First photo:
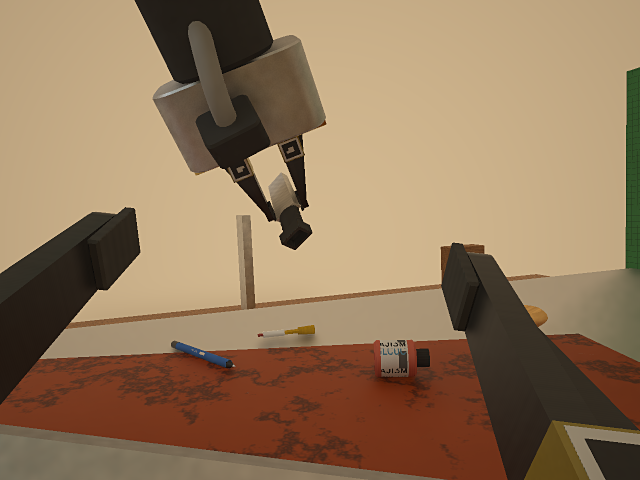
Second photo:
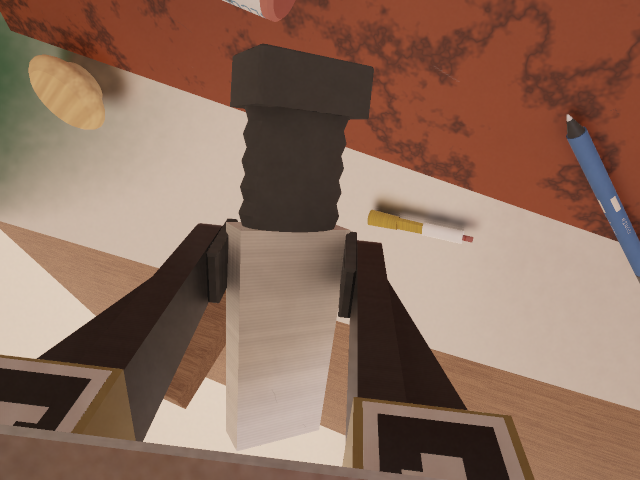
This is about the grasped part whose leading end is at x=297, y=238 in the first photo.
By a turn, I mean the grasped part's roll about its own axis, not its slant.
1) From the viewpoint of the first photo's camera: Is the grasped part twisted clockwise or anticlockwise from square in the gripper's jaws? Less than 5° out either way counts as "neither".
anticlockwise
